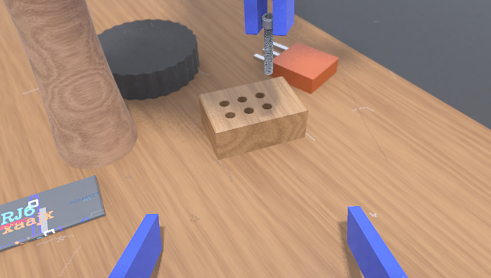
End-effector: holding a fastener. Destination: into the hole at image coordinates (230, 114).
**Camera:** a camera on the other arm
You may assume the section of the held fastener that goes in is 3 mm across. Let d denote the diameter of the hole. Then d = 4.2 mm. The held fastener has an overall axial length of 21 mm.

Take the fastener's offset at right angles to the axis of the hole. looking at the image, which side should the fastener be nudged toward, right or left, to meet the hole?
left

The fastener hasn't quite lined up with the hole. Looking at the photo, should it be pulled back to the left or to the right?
It should be pulled back to the left.

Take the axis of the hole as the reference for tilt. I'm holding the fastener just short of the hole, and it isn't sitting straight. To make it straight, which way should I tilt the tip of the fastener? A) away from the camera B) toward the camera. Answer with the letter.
B

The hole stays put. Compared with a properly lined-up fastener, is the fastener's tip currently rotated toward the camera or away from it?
The tip is rotated 5° away from the camera.

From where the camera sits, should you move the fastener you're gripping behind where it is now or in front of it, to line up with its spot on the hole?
Behind

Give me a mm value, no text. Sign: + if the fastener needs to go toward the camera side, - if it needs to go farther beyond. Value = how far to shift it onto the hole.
-11.6

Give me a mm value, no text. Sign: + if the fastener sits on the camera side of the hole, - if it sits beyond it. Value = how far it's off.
11.6
